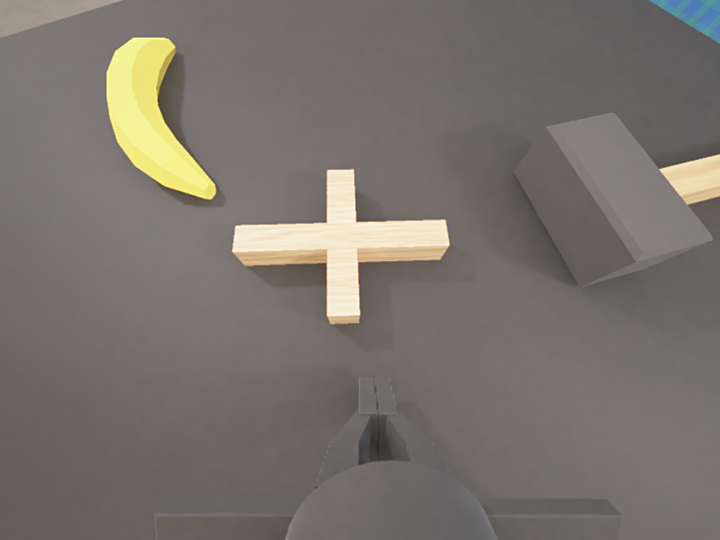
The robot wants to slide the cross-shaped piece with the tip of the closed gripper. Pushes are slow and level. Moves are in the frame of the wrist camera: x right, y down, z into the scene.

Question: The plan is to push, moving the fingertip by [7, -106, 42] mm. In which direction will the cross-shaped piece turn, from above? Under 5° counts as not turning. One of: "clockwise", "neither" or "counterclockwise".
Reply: counterclockwise

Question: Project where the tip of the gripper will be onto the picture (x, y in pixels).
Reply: [380, 213]
